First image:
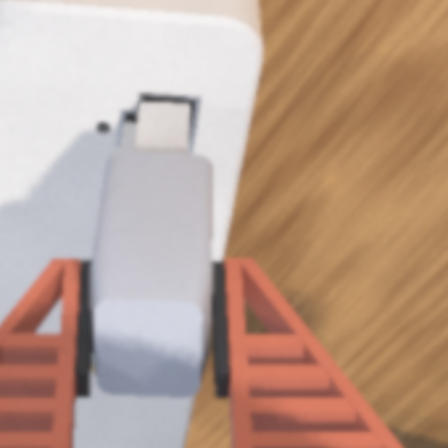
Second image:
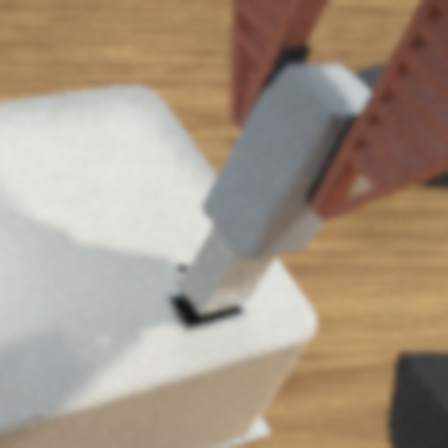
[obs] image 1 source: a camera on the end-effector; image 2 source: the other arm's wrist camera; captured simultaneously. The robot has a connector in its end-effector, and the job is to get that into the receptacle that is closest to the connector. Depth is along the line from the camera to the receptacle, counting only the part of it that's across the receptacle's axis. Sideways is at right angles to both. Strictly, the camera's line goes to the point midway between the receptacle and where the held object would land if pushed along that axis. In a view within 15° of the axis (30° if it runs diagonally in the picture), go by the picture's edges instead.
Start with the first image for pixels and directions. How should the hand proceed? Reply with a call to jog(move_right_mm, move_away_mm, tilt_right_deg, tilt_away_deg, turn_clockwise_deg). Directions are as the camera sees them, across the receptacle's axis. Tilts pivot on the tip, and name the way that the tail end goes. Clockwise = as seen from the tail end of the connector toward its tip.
jog(0.1, 0.7, 2, 11, 5)
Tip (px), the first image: (164, 138)
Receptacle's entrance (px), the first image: (165, 130)
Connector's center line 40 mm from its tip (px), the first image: (149, 335)
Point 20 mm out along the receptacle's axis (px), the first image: (165, 239)
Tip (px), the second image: (213, 295)
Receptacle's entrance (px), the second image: (206, 305)
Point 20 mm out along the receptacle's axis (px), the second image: (246, 225)
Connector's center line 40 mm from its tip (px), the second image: (329, 101)
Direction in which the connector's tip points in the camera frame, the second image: [-0.37, 0.71, 0.60]
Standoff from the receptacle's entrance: 2 mm
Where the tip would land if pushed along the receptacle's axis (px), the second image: (209, 303)
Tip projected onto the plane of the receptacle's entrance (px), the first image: (164, 127)
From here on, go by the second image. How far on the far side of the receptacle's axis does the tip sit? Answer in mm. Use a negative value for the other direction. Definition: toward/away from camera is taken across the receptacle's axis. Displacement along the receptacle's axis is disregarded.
1
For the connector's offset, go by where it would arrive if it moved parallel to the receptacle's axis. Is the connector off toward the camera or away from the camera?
away from the camera
